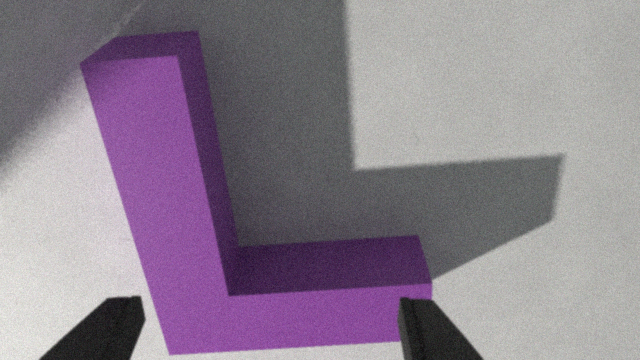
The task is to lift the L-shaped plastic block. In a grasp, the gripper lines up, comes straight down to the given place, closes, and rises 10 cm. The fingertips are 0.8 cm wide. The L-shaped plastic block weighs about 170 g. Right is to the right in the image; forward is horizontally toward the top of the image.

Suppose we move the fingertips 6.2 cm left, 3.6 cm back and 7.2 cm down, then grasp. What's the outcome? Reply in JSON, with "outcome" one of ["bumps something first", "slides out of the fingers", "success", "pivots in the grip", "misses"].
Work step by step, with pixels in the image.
Open fingertips: [54, 249] and [208, 250]
Their height above the table: 2.2 cm
Way in: a finger hits the L-shaped plastic block at [208, 259].
Answer: {"outcome": "bumps something first"}

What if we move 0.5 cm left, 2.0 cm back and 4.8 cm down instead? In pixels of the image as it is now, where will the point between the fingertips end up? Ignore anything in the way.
[269, 252]

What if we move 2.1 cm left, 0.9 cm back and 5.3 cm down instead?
[220, 217]

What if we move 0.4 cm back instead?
[272, 318]

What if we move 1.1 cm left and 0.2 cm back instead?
[226, 314]
